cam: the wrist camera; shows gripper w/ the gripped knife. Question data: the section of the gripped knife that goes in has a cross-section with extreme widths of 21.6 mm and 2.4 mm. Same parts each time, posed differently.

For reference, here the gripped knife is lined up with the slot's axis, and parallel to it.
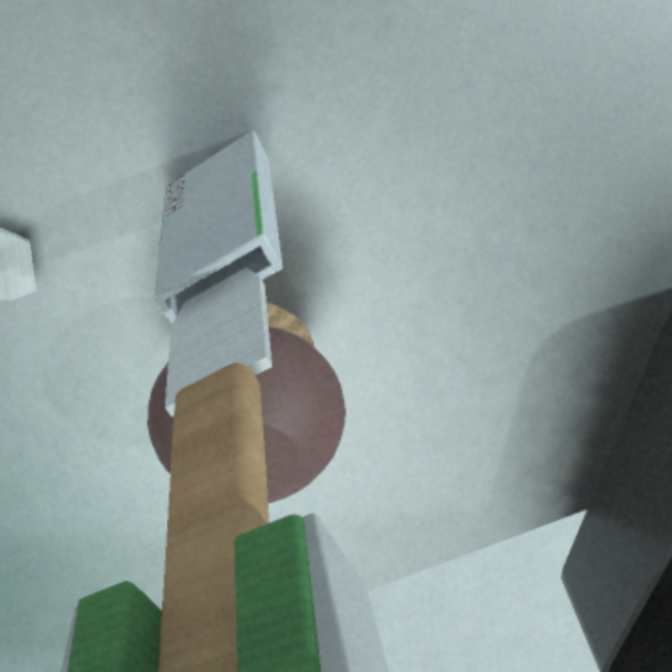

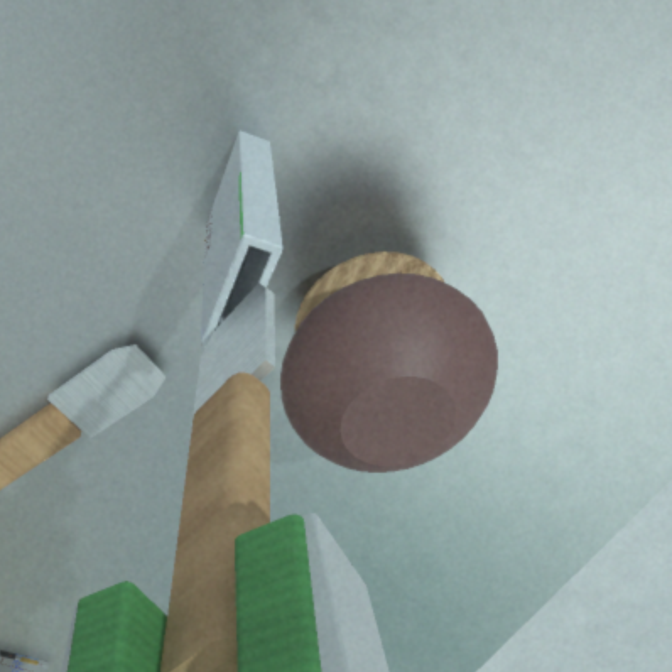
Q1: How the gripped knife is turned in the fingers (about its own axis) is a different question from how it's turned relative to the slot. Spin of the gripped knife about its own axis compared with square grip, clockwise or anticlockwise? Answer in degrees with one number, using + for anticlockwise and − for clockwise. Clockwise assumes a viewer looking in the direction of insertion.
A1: +20

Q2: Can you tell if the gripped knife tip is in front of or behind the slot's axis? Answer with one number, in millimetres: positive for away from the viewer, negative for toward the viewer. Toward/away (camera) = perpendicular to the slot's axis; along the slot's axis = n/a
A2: +2

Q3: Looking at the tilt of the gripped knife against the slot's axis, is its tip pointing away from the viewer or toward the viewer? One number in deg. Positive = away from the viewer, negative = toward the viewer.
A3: +4

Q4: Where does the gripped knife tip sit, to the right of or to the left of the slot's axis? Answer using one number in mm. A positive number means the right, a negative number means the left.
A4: -1

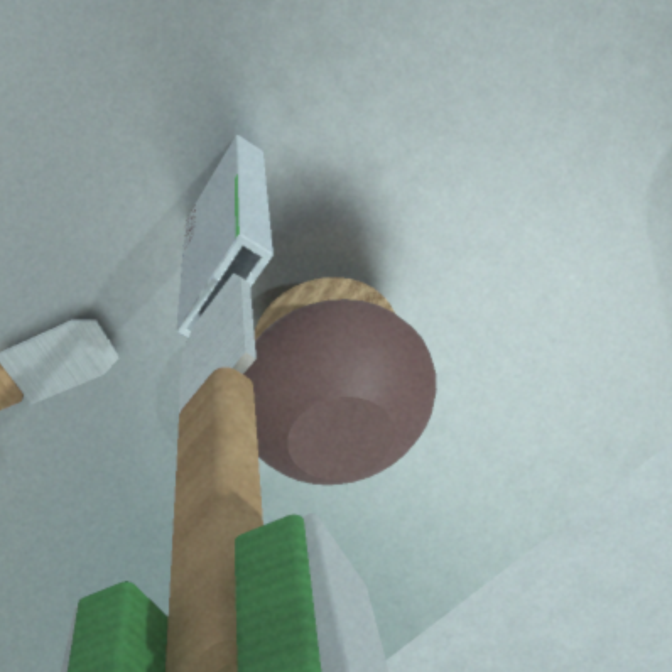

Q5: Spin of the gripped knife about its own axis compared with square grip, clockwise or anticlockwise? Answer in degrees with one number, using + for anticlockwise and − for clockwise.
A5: +24

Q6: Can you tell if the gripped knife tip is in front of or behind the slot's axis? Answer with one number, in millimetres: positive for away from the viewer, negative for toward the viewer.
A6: -2

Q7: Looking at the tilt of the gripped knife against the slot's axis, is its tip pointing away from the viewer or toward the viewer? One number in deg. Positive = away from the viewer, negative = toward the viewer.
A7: +2

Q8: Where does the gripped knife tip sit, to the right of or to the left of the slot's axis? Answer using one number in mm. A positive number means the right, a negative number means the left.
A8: -2

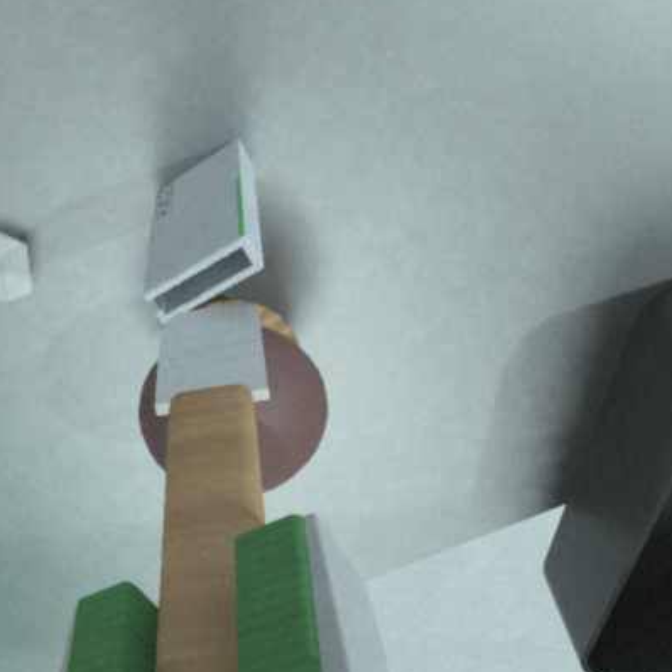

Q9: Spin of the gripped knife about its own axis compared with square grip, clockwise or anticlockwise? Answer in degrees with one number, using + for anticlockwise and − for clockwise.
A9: -22

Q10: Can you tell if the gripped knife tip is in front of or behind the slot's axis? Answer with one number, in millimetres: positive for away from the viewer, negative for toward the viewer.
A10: +1

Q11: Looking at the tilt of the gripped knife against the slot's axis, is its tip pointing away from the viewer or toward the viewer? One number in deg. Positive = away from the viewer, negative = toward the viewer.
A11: +3

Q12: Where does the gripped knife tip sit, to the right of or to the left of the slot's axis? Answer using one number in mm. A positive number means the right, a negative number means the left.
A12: +2

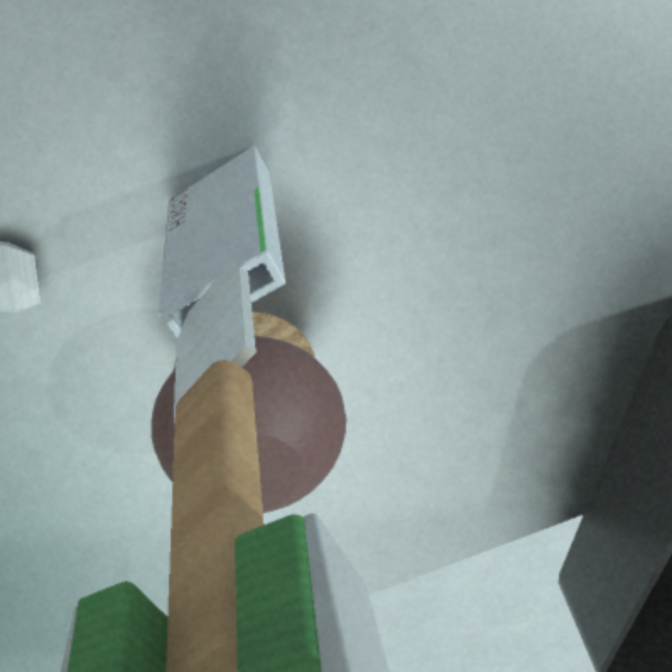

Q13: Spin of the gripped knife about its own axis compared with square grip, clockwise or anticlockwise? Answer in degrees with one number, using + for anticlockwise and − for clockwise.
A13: +21

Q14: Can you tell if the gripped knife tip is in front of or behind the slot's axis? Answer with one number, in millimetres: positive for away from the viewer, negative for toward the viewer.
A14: -4

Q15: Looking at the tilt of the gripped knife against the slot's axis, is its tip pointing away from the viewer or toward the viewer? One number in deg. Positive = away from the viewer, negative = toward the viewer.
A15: 0

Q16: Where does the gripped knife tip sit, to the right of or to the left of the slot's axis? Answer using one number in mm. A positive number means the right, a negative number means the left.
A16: -2

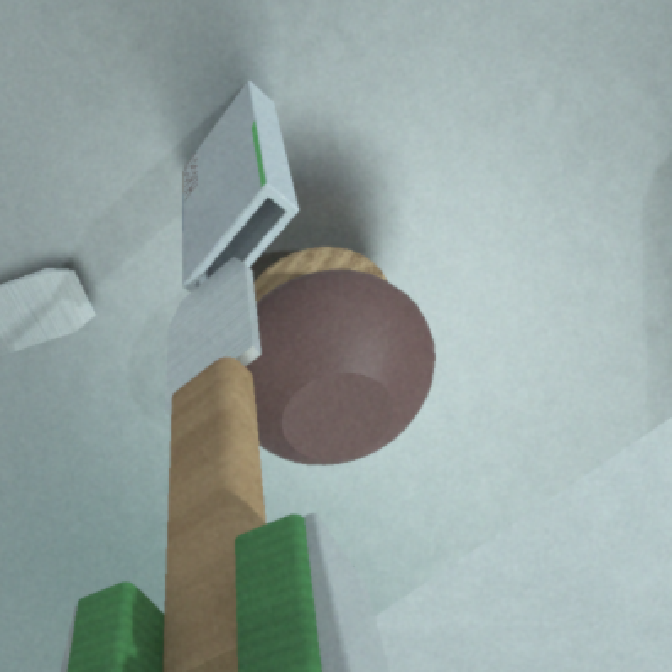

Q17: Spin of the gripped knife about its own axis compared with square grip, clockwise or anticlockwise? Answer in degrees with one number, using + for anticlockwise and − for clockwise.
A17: +11

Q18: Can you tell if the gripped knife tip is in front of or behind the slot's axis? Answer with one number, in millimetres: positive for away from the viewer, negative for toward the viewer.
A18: +6

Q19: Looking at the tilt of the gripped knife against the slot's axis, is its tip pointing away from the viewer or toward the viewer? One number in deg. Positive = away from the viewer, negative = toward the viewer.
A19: 0

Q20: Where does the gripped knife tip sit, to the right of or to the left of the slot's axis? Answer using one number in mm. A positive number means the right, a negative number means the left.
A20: -7

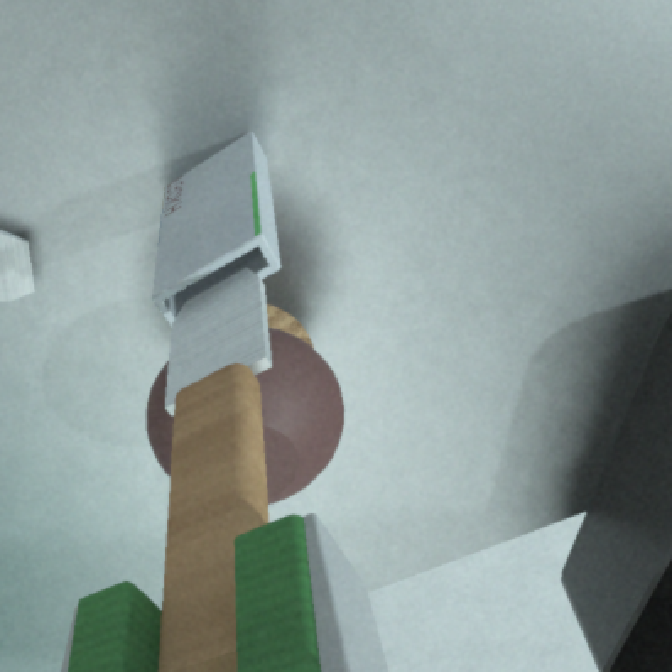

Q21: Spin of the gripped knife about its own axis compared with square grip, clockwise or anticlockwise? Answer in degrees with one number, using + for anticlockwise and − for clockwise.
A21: 0

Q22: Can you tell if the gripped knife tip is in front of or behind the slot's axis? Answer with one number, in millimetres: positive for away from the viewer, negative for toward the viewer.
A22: 0

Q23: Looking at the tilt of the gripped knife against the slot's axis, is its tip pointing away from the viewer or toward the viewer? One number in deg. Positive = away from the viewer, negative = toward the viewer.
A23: 0

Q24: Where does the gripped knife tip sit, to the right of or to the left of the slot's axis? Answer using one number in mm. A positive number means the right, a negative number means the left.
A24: 0

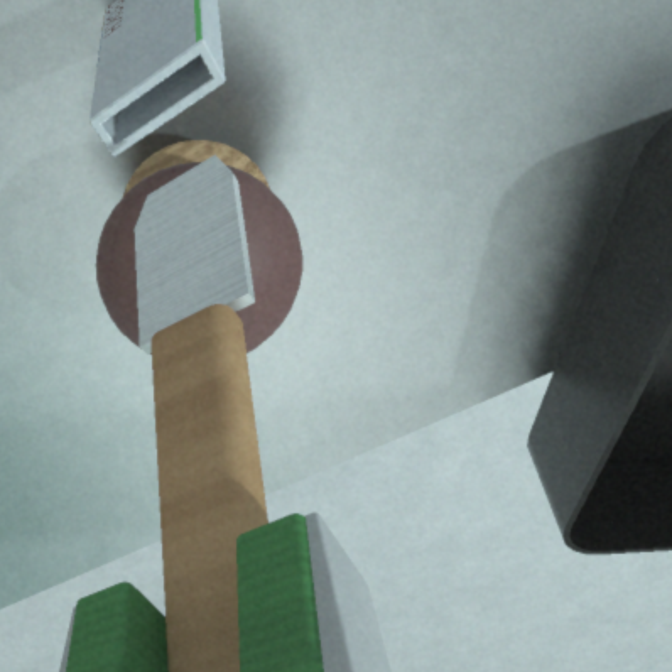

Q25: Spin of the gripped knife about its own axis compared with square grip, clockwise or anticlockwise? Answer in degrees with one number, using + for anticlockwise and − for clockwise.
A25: +1

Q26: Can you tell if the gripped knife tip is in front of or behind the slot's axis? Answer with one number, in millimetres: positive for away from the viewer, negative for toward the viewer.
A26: +4

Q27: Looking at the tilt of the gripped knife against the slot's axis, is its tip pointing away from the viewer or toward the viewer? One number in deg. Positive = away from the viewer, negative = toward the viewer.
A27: -9

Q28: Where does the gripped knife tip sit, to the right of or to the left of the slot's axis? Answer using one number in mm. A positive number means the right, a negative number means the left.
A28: +5
